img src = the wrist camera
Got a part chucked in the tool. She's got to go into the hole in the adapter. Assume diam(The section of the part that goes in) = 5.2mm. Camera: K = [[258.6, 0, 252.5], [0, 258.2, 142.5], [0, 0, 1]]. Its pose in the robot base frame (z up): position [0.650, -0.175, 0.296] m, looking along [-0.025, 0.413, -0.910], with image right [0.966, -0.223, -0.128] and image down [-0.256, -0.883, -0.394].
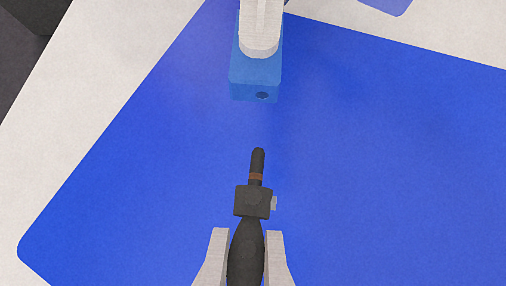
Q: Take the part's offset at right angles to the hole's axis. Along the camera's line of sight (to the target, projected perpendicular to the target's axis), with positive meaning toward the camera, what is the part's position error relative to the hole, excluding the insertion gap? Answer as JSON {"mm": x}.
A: {"mm": -1.4}
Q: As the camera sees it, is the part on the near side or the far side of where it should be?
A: the far side
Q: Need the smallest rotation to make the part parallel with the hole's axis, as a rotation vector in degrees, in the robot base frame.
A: [-2, 1, 3]
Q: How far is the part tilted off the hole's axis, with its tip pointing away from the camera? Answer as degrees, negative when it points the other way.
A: -2
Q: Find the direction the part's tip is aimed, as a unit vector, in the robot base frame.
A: [0.34, 0.94, 0.03]
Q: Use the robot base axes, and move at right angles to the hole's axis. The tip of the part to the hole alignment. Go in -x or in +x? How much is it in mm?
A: -x, 0.1 mm
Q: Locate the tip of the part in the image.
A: (258, 148)
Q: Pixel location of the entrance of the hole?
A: (262, 95)
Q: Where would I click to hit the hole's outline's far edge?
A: (261, 99)
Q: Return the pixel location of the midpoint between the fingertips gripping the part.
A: (247, 237)
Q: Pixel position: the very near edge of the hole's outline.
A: (262, 91)
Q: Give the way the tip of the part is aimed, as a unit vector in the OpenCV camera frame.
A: [0.12, -0.93, 0.35]
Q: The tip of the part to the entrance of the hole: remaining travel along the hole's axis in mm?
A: 23.5 mm
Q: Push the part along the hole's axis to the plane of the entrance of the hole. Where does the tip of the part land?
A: (262, 97)
